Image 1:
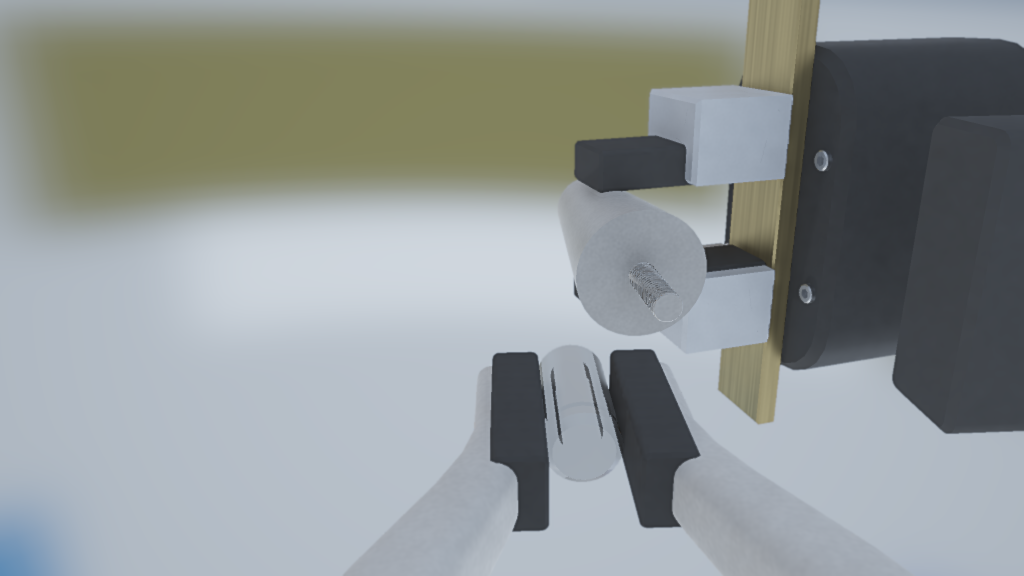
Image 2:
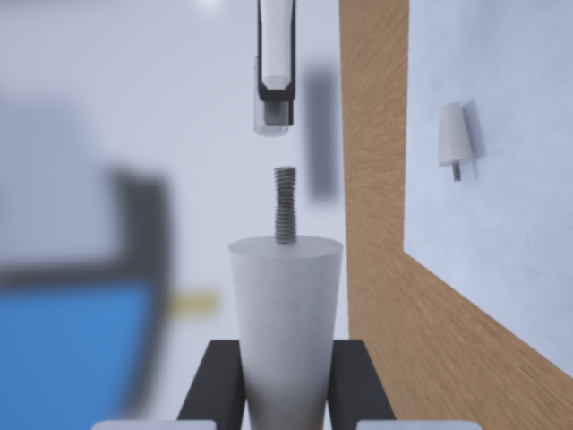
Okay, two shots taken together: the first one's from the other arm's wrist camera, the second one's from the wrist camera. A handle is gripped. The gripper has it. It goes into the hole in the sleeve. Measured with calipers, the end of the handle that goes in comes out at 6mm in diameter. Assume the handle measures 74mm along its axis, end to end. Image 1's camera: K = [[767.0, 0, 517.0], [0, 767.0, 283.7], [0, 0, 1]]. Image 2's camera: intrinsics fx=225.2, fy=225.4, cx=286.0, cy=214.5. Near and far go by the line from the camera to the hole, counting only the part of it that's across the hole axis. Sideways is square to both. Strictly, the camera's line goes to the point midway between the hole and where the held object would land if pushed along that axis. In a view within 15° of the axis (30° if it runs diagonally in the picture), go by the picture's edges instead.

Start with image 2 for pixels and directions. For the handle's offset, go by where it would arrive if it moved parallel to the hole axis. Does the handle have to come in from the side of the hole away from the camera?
No
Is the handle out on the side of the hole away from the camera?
No
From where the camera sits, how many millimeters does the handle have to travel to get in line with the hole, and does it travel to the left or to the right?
4.0 mm, to the left
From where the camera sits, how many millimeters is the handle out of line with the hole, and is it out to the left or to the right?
4.0 mm, to the right
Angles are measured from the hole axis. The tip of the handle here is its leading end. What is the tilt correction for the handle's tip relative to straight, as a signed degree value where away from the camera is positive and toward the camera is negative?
+5.4°
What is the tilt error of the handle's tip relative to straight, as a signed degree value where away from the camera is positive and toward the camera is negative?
-5.4°
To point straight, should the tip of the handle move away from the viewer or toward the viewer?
away
